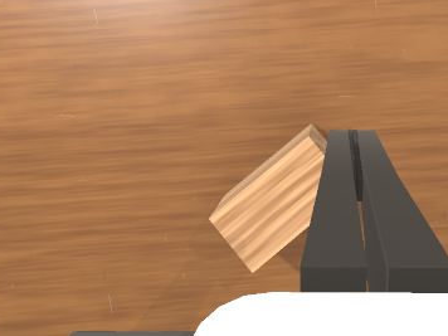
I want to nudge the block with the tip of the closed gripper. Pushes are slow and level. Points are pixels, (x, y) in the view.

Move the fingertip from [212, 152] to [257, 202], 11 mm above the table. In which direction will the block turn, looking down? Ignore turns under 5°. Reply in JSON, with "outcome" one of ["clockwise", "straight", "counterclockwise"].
{"outcome": "counterclockwise"}
